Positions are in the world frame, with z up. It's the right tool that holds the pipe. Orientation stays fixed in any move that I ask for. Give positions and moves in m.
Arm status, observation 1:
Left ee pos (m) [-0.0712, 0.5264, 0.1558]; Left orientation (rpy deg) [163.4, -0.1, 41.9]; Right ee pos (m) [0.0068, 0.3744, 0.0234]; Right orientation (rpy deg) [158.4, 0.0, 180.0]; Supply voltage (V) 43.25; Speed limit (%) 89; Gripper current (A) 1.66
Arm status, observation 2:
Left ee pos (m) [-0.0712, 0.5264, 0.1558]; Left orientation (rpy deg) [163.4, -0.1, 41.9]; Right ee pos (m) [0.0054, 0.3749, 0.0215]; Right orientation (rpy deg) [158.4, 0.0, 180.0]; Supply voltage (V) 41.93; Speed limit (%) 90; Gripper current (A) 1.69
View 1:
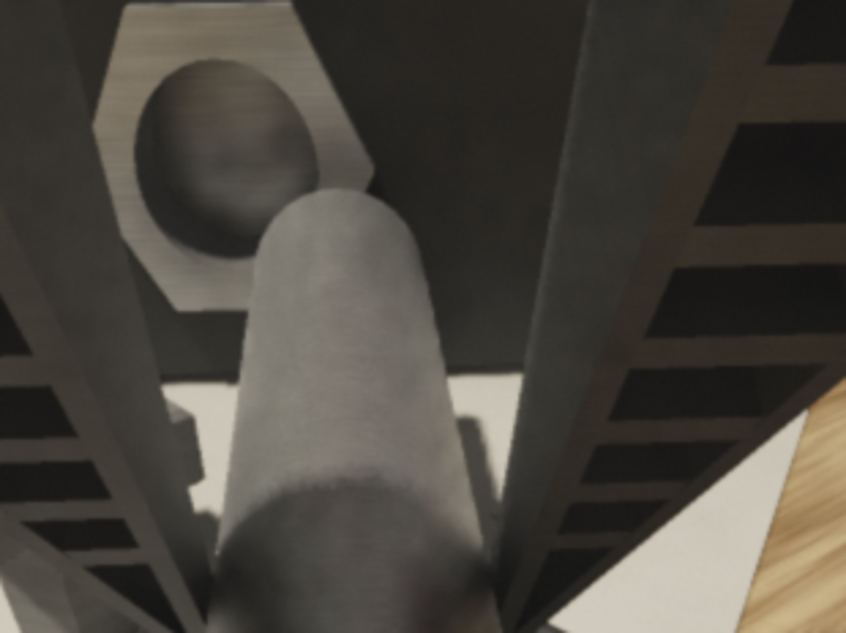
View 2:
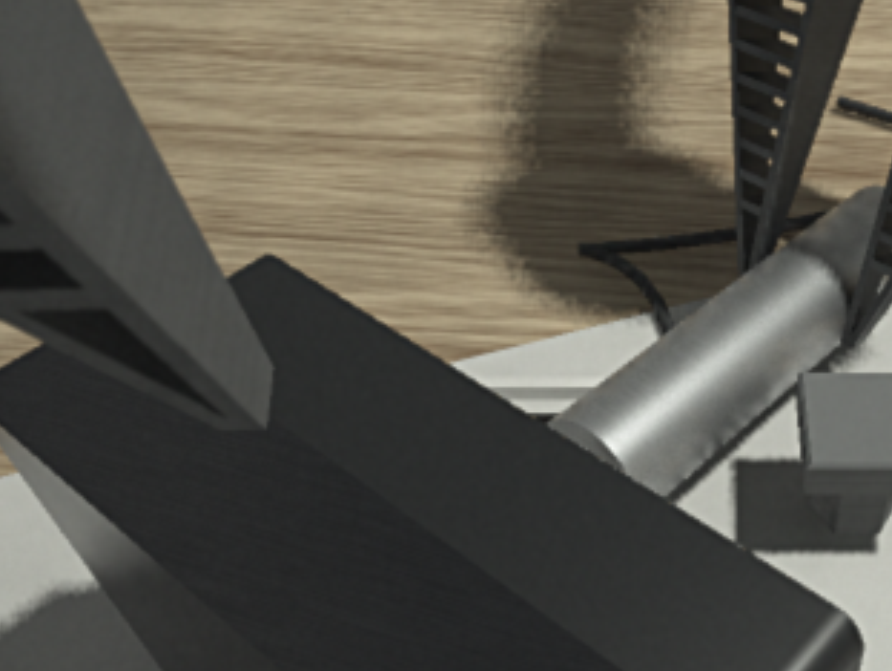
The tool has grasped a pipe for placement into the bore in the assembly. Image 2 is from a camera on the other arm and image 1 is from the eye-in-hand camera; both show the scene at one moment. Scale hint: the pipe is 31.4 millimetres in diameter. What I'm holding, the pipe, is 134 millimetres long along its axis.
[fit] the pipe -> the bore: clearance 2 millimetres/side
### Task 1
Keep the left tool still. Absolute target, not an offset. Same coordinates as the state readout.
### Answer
[-0.0712, 0.5264, 0.1558]
